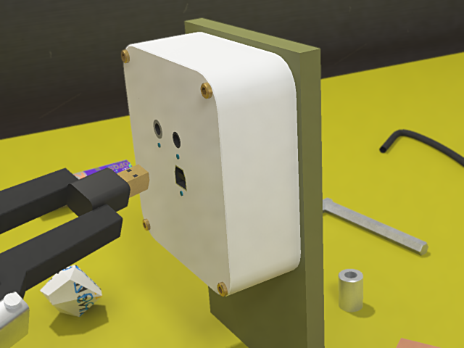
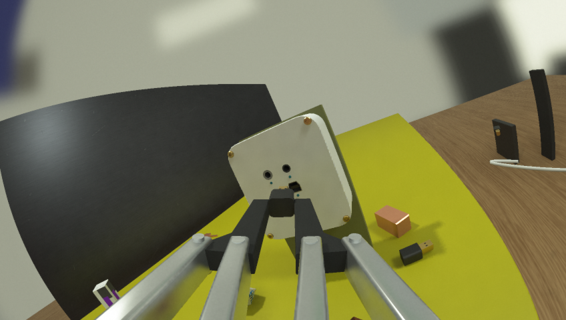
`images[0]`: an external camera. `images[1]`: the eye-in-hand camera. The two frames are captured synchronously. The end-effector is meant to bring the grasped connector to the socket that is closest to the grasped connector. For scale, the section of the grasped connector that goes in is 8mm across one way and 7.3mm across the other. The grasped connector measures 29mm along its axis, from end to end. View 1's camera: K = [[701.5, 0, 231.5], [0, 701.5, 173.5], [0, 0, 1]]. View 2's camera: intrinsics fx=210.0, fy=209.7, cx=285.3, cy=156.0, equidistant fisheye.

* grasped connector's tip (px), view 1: (142, 175)
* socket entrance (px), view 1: (180, 177)
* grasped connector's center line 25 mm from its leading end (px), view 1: (88, 199)
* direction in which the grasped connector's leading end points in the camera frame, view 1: [0.66, -0.34, 0.67]
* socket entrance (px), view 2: (294, 187)
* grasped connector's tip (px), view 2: (283, 191)
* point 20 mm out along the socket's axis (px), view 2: (286, 198)
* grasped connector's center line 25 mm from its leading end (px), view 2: (281, 205)
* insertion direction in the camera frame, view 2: [0.29, -0.24, 0.92]
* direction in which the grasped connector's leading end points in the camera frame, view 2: [0.03, -0.14, 0.99]
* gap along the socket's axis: 14.0 mm
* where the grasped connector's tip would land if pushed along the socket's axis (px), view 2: (289, 183)
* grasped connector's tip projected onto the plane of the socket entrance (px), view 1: (176, 166)
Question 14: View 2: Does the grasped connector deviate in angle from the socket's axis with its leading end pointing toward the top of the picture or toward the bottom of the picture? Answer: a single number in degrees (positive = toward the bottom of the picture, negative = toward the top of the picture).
+6.5
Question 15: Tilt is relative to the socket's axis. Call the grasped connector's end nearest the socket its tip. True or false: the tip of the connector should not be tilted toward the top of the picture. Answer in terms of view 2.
False
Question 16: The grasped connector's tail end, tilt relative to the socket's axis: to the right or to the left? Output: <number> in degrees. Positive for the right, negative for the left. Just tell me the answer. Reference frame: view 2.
+15.3
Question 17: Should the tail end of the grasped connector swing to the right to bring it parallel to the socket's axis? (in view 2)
no
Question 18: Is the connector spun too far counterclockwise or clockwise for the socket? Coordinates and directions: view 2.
Clockwise
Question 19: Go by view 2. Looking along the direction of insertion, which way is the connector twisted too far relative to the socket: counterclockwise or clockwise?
clockwise
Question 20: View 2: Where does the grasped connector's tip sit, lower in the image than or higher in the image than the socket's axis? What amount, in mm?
higher, 2.3 mm
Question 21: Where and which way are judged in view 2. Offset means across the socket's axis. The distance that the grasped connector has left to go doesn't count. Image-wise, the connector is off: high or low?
High
